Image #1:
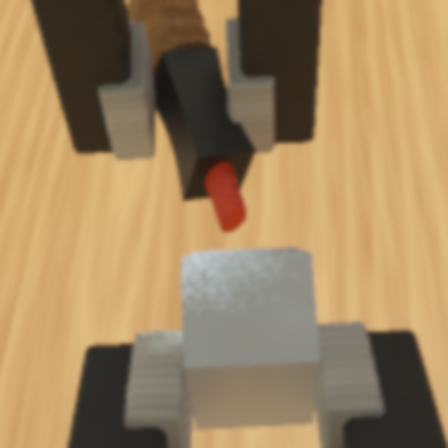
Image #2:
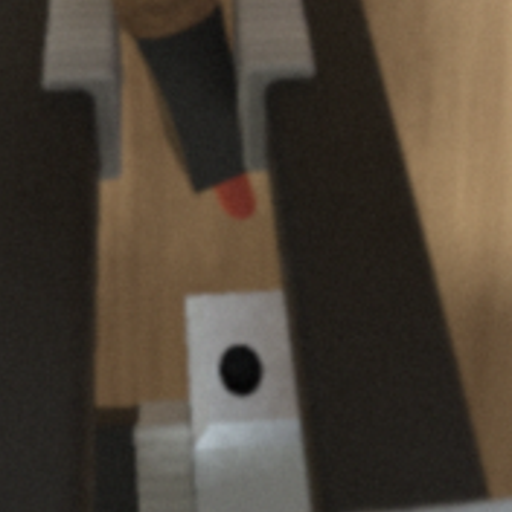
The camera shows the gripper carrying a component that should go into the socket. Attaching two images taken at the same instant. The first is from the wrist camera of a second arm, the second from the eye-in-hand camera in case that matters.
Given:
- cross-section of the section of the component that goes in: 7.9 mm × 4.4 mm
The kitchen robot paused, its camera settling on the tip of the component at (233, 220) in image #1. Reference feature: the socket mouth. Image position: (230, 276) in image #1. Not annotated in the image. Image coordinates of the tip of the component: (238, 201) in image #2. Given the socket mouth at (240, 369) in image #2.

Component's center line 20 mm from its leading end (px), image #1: (200, 122)
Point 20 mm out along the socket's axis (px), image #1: (225, 157)
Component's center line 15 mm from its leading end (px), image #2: (203, 108)
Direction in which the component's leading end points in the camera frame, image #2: [0.29, 0.84, 0.46]
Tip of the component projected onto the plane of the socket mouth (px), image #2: (239, 294)
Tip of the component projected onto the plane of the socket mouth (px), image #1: (238, 314)

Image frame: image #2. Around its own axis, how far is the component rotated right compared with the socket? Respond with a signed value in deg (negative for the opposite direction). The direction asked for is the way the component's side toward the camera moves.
15

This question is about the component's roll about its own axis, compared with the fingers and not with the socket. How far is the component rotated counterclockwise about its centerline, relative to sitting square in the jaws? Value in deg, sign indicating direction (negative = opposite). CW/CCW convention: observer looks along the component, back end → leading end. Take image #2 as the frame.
15

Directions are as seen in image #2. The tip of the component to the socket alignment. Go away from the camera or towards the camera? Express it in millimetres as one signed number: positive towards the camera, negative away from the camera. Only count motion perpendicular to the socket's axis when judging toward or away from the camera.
13.3

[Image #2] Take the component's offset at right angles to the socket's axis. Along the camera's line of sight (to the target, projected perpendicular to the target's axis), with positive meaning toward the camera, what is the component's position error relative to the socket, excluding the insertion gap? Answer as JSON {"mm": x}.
{"mm": -13.3}

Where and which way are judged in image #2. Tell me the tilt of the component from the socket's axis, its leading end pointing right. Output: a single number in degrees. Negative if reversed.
15

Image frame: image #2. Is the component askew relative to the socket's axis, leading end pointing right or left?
Right

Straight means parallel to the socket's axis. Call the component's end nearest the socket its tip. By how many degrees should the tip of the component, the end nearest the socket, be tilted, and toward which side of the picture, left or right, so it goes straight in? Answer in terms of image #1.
14° to the left
